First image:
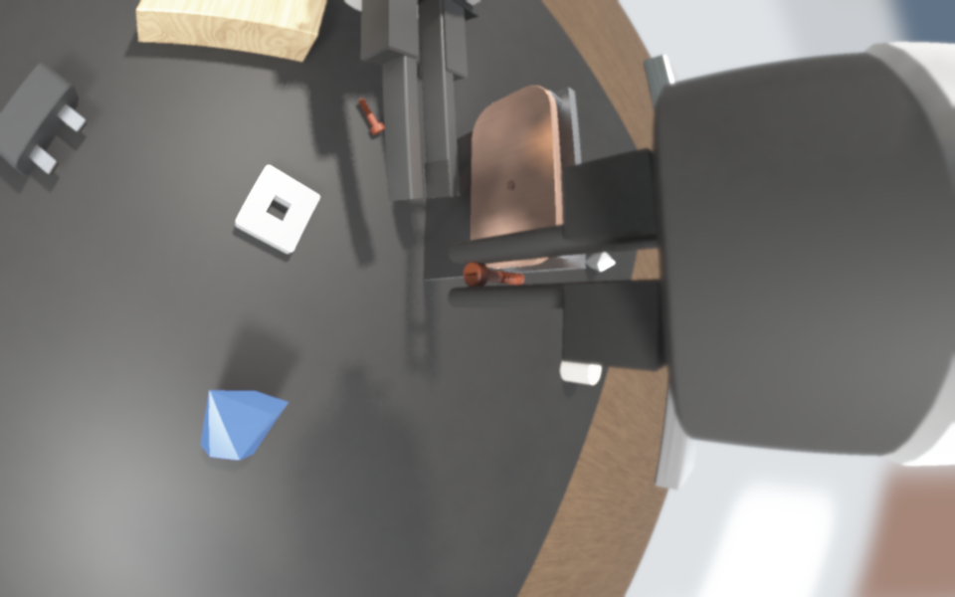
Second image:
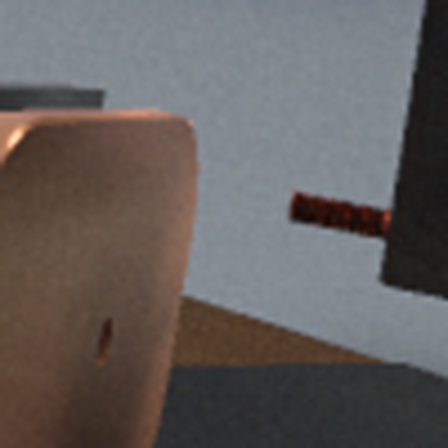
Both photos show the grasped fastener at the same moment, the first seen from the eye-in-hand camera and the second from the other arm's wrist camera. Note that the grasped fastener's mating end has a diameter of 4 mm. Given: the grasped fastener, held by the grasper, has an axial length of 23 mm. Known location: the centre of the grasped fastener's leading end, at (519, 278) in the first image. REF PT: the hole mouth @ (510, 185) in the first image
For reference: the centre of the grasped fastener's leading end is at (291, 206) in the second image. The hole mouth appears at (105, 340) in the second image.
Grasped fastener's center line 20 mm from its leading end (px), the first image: (477, 274)
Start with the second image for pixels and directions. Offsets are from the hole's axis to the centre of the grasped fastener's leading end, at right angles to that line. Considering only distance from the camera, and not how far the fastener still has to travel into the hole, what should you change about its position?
Move it closer to the camera
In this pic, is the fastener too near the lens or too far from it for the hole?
Too far
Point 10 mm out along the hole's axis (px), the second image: (203, 362)
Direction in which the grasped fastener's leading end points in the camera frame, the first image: [0.73, 0.02, 0.68]
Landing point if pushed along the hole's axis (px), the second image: (211, 190)
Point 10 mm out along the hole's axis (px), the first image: (492, 179)
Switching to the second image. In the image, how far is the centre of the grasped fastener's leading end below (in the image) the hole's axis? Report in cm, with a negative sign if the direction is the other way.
-1.8
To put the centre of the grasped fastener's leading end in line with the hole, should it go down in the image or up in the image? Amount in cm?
Down, 1.8 cm
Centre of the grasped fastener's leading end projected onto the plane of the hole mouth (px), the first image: (537, 280)
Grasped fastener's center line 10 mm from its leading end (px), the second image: (375, 222)
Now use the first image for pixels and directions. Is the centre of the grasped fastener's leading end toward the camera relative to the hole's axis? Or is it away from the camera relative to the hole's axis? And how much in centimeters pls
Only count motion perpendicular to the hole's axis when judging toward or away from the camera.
Toward, 2.5 cm
